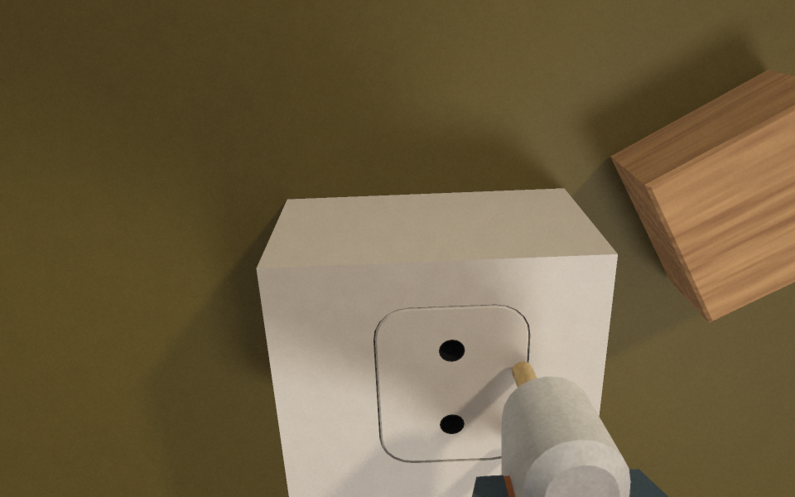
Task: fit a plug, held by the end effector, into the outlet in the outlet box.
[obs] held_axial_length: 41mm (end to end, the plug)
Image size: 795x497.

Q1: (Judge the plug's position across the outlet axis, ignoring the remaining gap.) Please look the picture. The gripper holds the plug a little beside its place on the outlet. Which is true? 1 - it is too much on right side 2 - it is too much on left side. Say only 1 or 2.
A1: 1
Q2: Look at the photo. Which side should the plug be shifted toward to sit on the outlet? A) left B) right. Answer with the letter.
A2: A
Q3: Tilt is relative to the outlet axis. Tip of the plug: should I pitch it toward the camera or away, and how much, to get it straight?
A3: Toward, 6°
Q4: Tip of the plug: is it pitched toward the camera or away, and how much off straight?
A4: Away, 6°
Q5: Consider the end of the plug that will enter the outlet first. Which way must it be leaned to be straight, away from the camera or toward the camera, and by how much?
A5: Toward the camera, 6°
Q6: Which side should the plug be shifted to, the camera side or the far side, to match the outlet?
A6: The camera side, 7 mm.
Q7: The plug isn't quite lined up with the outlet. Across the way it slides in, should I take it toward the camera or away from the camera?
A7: toward
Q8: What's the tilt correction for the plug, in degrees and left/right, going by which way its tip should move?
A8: 2° right
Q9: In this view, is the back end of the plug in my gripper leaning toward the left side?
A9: No
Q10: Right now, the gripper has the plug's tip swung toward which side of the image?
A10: Left
